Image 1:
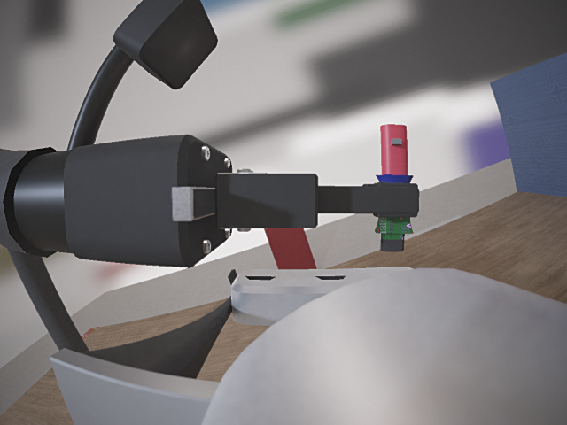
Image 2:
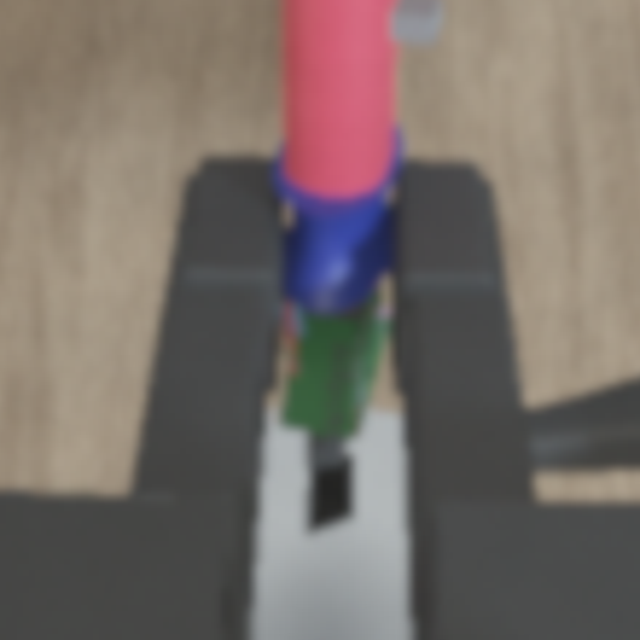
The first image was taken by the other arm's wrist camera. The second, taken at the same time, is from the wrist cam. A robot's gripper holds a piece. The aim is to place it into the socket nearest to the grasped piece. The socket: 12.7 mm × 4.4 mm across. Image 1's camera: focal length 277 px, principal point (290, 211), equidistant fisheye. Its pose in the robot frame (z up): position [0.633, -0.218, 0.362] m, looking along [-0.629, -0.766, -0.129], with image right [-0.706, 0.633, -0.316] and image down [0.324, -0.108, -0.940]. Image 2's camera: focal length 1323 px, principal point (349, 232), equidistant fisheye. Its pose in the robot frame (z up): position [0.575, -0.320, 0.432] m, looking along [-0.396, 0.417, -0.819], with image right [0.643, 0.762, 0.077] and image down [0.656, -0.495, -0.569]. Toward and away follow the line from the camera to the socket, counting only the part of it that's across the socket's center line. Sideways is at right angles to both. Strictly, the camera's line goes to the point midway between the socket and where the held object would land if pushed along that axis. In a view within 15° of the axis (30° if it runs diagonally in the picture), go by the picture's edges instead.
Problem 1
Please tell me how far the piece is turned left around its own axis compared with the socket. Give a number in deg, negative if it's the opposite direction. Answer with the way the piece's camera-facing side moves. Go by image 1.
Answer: +11
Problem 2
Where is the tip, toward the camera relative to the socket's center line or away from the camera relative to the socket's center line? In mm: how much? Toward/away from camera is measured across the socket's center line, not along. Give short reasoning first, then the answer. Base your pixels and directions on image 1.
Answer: Image 1: tip at (392, 251), socket at (397, 275)
Image 2: tip at (334, 435), socket at (331, 486)
Let g be the gap along the axis, d the offset away from image 1's camera, and s the offset to the right in image 1
s ≈ -3.1 mm
In image 1 it looks 10.1 mm out along the axis: 0.96 g + 0.29 d = 10.1
In image 2 it looks 0.2 mm across the axis (right is positive): -0.92 d + 0.38 s = 0.2
Solving: g = 11.0 mm, d = -1.5 mm
Answer: 1.5 mm toward
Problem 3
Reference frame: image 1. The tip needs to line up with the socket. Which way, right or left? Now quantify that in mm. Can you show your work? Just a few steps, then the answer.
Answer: Tip at (392, 251), socket at (397, 275)
Gap along the axis ≈ 11.0 mm
Pushed straight in, it lands at (390, 275)
Its miss has a component of 6.9 px left
Scale that way ≈ 2.23 px/mm
Offset = 6.9 / 2.23 = 3.1 mm
Answer: 3.1 mm right
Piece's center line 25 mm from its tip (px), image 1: (394, 192)
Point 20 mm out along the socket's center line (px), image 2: (333, 341)
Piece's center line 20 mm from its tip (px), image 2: (337, 271)
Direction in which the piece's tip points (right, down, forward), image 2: [-0.02, 0.80, 0.60]
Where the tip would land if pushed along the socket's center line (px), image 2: (333, 510)
